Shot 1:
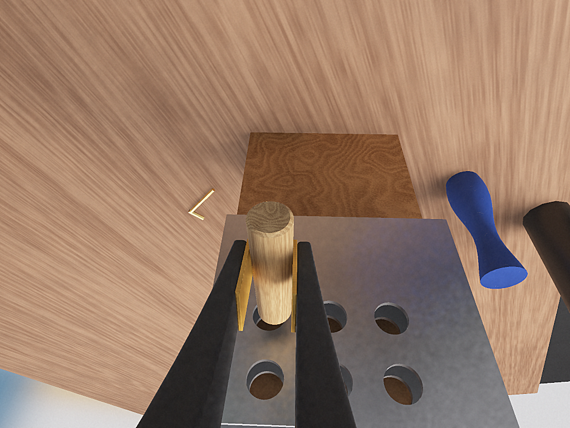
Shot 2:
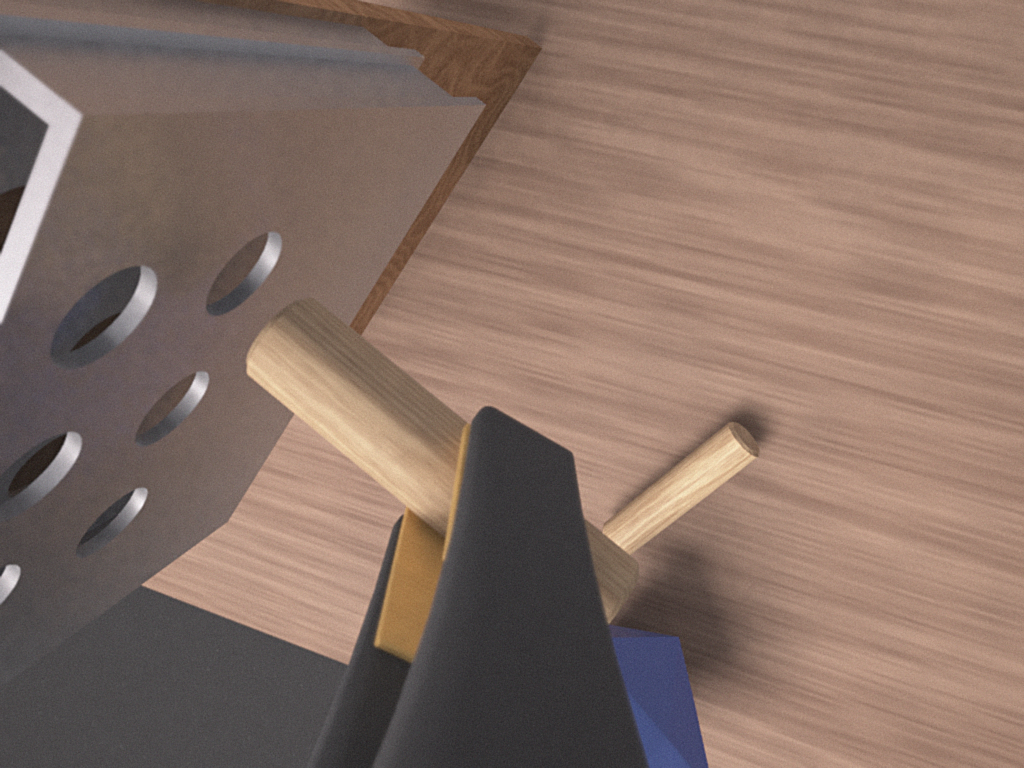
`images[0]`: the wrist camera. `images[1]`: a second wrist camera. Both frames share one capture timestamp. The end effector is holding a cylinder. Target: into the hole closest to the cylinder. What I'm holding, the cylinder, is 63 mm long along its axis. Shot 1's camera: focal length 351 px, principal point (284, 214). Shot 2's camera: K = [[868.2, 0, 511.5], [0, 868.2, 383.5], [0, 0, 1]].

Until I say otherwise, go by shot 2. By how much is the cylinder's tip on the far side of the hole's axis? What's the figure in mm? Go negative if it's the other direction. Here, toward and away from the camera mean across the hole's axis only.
-0.3
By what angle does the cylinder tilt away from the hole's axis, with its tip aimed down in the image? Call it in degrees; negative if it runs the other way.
0
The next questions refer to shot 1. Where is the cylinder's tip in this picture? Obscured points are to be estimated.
(274, 309)
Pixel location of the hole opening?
(269, 314)
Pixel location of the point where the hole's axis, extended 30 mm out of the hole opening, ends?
(266, 280)
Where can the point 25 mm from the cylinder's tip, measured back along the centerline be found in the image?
(273, 280)
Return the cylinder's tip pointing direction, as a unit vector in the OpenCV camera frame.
[0.00, 0.66, 0.75]
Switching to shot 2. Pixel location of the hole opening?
(244, 274)
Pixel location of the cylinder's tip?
(277, 333)
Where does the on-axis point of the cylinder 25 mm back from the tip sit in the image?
(408, 440)
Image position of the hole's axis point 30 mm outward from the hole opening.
(400, 400)
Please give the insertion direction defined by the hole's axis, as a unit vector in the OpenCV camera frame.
[-0.78, -0.62, 0.06]
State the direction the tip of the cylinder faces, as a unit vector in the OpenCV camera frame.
[-0.78, -0.63, 0.06]
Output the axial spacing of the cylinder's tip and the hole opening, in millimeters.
9.6
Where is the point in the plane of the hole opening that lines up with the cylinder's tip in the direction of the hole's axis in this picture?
(228, 292)
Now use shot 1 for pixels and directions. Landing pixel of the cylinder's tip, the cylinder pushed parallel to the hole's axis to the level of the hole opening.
(275, 319)
